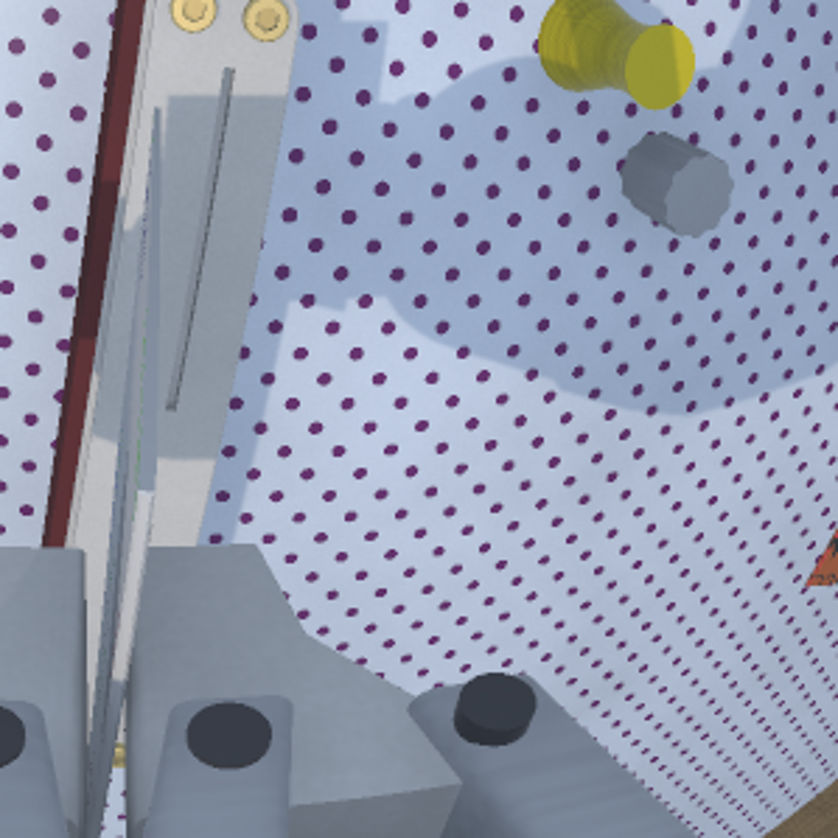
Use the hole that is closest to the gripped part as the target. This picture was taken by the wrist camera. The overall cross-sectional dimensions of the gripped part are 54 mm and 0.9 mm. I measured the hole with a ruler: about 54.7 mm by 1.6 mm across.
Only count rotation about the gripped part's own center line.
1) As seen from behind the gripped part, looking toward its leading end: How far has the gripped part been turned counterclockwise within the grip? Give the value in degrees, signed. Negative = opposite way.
-5
